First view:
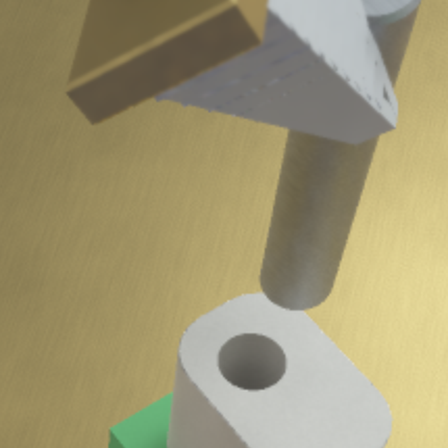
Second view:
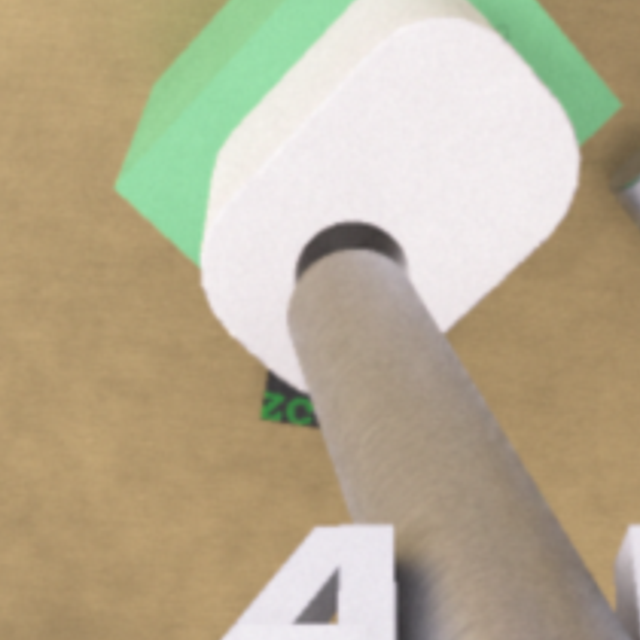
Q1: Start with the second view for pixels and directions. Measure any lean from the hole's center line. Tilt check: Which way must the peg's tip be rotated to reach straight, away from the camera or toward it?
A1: The tip must be rotated 2° away from the camera.
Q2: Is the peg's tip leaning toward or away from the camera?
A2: It's leaning toward the camera.
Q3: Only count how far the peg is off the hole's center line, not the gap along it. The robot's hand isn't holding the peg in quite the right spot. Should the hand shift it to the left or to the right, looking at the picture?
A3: It should shift it to the right.
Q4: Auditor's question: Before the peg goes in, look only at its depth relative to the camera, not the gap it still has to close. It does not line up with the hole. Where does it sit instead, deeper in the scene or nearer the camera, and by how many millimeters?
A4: Nearer the camera, 5.1 mm
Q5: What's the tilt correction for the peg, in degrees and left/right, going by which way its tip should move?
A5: 6° right
